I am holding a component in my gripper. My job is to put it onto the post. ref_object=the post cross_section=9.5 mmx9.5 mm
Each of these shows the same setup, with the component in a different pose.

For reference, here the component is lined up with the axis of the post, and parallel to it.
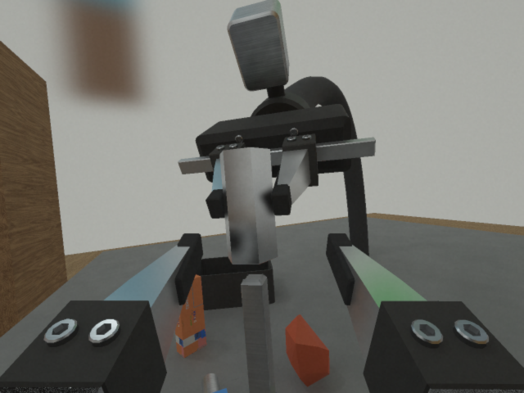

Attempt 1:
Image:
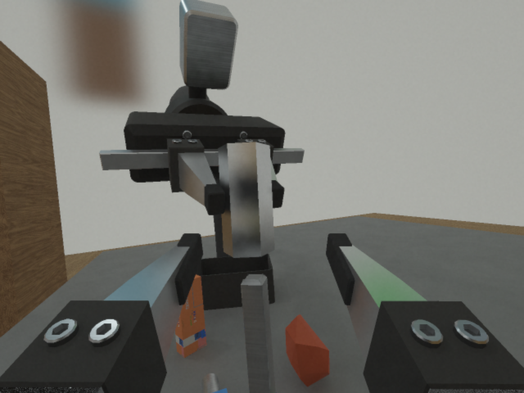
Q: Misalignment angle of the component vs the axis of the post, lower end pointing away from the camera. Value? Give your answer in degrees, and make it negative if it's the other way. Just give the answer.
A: 0
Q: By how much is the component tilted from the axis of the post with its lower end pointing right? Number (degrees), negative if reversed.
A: -2
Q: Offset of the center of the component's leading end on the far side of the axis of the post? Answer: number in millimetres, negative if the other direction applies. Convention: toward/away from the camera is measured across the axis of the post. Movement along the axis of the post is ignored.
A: 1.3
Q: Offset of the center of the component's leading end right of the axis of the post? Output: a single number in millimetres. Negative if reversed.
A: -1.2
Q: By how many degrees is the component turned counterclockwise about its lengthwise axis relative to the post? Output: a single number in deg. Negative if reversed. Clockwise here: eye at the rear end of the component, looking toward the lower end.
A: 13
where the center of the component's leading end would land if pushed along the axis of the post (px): x=251, y=275
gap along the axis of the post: 10.8 mm

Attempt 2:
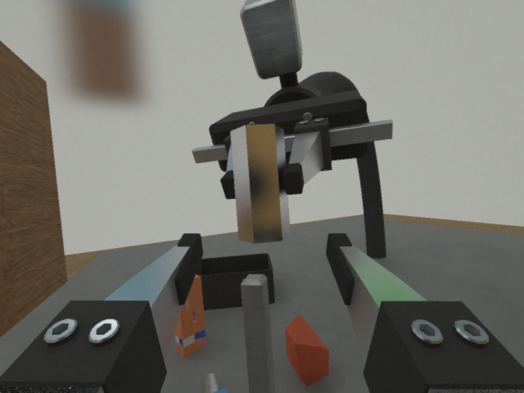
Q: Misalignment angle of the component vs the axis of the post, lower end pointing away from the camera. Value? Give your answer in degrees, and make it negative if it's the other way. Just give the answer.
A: 1
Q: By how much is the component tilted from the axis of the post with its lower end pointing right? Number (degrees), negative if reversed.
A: 0
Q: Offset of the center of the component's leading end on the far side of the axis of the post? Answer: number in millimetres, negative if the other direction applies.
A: -0.9
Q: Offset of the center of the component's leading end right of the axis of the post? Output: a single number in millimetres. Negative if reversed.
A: 6.0
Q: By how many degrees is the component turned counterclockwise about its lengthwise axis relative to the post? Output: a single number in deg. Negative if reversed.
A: 21
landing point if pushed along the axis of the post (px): x=267, y=276
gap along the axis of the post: 16.7 mm

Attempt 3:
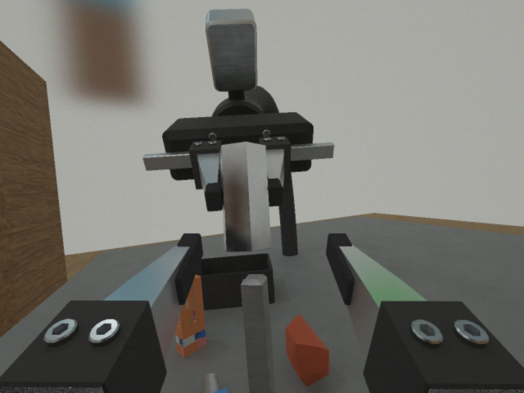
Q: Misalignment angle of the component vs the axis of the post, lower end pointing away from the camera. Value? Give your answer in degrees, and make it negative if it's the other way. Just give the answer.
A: -5
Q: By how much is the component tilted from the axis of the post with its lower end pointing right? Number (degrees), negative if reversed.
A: -1
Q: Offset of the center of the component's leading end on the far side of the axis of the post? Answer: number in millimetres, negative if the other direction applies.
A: 4.4
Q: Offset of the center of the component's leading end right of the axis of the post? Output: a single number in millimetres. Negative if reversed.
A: -1.9
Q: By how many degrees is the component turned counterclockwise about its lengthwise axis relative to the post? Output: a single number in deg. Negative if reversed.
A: -3
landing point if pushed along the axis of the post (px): x=249, y=273
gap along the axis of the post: 11.4 mm

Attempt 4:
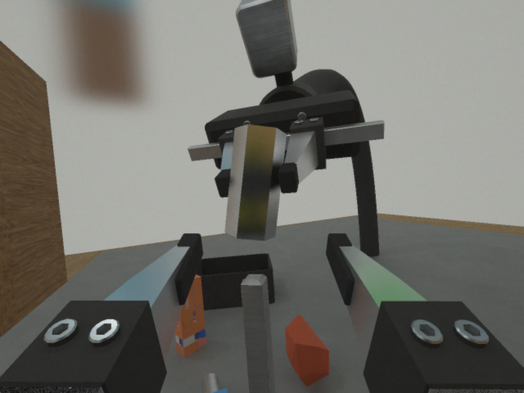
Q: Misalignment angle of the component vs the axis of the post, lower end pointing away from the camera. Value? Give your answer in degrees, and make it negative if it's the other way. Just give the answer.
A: 1
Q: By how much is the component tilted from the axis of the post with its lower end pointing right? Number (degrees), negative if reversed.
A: -10
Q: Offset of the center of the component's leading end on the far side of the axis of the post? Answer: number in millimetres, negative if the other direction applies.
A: 2.4
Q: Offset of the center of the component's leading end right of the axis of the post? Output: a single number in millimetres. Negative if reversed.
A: -0.2
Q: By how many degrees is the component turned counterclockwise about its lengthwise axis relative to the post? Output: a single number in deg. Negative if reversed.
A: 17
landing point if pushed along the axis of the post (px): x=253, y=274
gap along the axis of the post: 17.7 mm

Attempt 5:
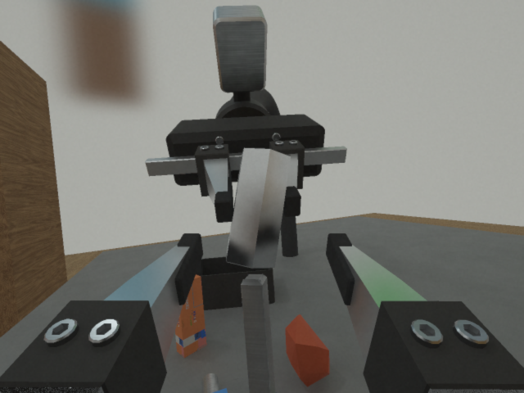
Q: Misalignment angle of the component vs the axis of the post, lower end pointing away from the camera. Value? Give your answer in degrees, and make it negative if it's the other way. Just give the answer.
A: -6
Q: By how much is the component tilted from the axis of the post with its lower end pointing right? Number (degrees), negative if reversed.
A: -13
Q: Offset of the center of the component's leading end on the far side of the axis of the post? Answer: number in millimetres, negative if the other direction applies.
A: -4.2
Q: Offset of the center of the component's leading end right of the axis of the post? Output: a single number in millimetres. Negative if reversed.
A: -1.4
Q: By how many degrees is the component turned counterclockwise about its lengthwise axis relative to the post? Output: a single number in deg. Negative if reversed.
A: -8
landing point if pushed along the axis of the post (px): x=250, y=280
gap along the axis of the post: 7.8 mm

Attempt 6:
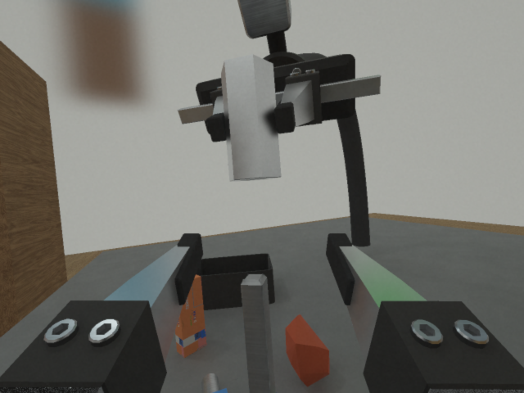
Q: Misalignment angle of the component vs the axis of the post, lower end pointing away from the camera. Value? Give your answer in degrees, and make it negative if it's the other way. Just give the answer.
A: 0
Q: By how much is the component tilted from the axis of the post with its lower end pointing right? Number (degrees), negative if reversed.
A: 0
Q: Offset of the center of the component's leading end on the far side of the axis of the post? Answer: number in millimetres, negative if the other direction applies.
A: -2.5
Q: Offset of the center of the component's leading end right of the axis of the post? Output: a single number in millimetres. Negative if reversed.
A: 3.5
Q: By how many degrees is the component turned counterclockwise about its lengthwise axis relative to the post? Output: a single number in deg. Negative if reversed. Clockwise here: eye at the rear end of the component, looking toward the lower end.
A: 0
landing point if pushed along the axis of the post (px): x=262, y=278
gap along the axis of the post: 41.5 mm
